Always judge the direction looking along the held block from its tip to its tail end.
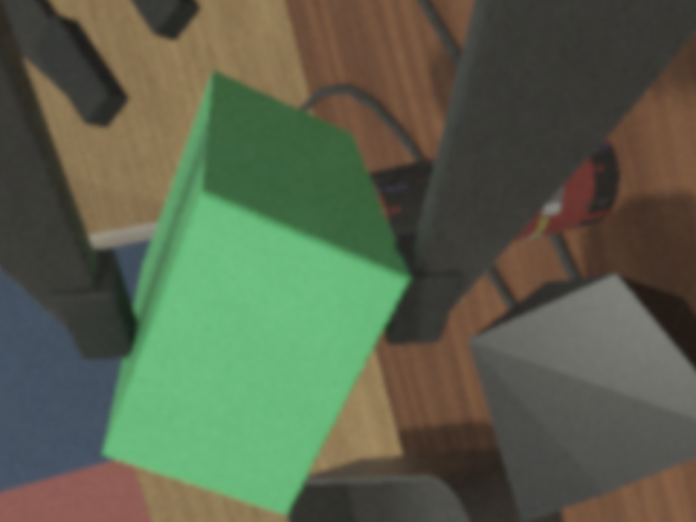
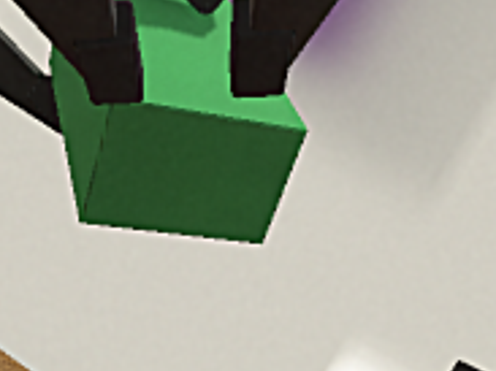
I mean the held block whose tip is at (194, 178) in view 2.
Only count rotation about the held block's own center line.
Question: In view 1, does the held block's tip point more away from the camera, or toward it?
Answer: Away

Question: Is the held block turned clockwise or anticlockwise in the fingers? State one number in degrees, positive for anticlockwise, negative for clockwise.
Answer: 25

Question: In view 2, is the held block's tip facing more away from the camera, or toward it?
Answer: Toward
